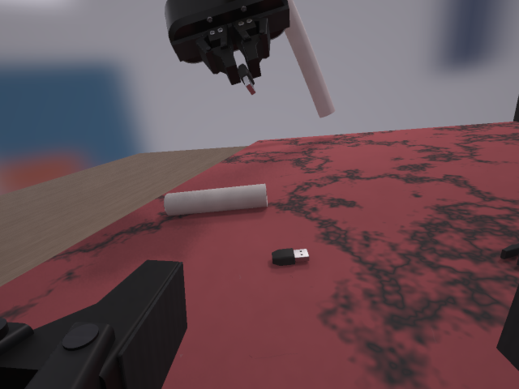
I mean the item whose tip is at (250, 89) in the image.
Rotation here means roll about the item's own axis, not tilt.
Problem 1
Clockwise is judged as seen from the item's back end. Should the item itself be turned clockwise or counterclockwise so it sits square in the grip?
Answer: Counterclockwise
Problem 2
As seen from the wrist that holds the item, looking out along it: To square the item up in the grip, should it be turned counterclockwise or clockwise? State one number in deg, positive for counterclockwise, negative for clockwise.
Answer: 17.5
